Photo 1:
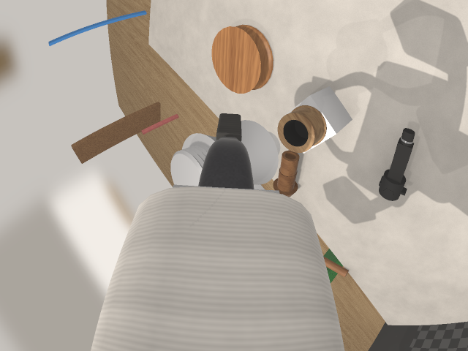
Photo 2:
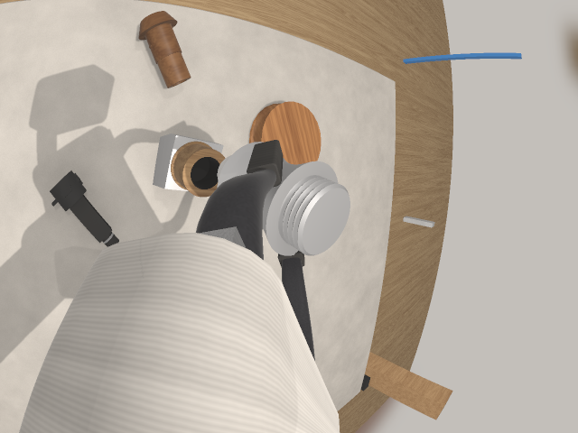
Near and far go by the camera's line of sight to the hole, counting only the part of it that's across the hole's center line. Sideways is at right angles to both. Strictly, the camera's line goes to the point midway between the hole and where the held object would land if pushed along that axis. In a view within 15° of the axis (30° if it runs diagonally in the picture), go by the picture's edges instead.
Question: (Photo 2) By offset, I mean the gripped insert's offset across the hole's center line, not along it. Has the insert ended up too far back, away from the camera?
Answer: Yes
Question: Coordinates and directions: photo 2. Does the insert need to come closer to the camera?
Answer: Yes.
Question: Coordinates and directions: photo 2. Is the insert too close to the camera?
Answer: No.
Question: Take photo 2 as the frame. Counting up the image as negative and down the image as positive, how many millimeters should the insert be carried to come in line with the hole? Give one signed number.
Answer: +8.9 mm
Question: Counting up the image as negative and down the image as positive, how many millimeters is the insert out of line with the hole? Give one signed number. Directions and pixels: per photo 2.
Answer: -8.9 mm
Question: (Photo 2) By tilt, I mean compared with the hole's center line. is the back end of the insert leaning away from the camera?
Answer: yes
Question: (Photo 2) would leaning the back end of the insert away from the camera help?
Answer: no
